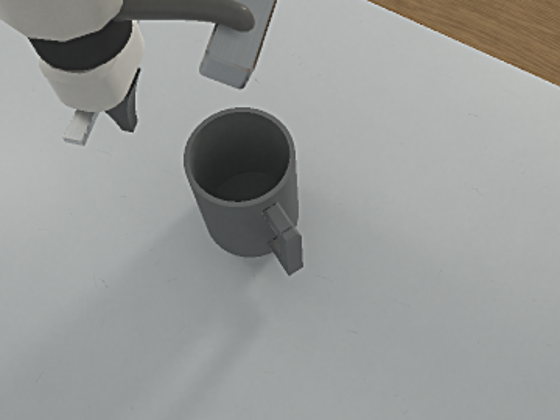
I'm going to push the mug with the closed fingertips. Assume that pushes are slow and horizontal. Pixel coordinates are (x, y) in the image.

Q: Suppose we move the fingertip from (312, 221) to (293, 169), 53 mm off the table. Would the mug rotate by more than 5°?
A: Yes.
